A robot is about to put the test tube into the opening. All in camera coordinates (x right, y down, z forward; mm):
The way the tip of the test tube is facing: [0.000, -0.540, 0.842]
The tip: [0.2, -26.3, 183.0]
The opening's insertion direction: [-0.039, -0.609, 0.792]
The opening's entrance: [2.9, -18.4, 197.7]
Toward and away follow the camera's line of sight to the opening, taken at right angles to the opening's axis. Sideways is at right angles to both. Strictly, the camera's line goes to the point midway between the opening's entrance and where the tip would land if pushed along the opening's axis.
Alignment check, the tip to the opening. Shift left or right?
right
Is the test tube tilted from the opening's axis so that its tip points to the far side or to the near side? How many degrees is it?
5 deg to the far side
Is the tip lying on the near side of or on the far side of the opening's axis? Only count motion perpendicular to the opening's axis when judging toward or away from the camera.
near side
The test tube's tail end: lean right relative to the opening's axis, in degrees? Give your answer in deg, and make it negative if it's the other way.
-2
